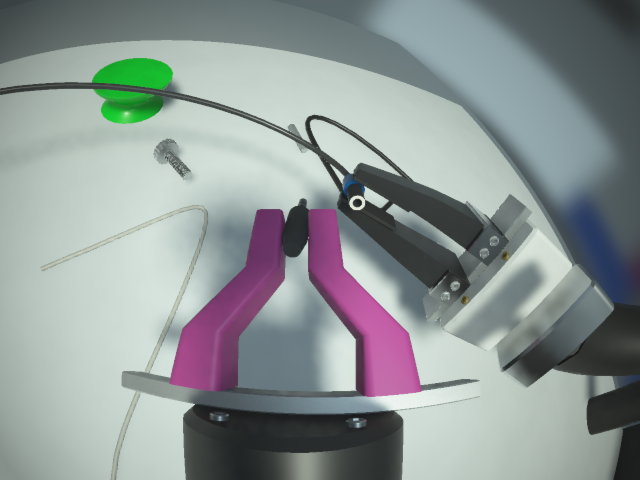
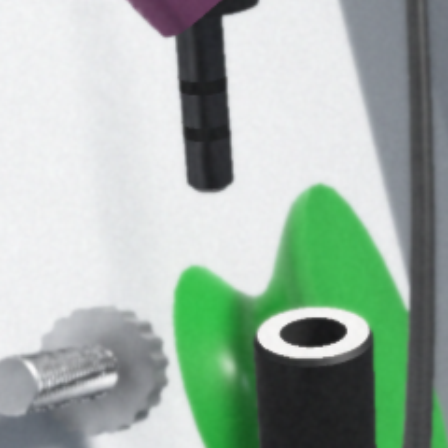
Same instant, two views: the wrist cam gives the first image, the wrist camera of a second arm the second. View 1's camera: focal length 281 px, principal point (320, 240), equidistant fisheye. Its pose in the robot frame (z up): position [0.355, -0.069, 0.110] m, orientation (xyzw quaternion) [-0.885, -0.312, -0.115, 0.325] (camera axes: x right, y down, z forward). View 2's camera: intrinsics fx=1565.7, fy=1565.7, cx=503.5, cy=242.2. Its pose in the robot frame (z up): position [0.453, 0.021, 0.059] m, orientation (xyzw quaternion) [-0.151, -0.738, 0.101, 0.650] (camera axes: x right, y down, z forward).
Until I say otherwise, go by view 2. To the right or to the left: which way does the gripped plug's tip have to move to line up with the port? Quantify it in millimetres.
Right, 6 mm
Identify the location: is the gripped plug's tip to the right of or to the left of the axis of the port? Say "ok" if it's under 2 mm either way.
Left
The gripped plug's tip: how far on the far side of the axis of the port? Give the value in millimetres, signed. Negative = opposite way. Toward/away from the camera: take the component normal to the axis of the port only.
23
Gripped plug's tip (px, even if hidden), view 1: (303, 201)
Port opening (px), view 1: (357, 203)
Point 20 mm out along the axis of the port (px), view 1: (362, 224)
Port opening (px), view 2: (313, 332)
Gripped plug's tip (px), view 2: (211, 187)
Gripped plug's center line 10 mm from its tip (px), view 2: (201, 57)
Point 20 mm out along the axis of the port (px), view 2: (300, 21)
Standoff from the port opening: 1 mm
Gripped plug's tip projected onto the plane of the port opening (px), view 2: (212, 202)
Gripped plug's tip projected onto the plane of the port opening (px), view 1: (303, 200)
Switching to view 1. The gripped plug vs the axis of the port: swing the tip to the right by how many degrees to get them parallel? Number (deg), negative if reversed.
-1
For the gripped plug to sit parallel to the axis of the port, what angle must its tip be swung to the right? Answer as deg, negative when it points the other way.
-1
